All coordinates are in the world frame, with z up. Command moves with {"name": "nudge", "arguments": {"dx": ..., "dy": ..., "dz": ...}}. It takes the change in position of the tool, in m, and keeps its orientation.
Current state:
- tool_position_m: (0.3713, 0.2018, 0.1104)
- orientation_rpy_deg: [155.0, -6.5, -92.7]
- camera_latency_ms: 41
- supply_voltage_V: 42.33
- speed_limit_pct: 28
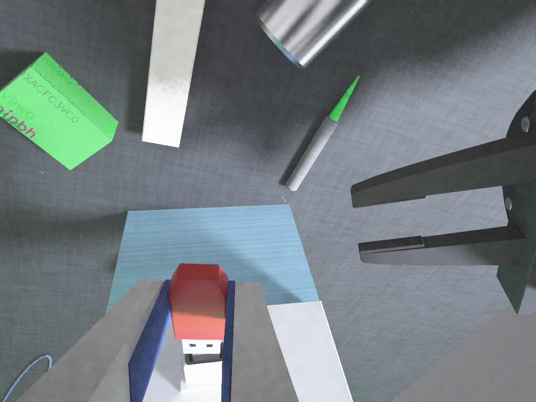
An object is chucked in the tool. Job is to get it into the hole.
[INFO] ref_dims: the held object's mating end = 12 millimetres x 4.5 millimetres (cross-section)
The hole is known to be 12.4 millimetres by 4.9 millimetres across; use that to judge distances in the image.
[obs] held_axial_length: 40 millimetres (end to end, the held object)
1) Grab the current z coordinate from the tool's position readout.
0.1104

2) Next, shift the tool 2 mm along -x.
{"name": "nudge", "arguments": {"dx": -0.0020, "dy": 0.0000, "dz": 0.0000}}
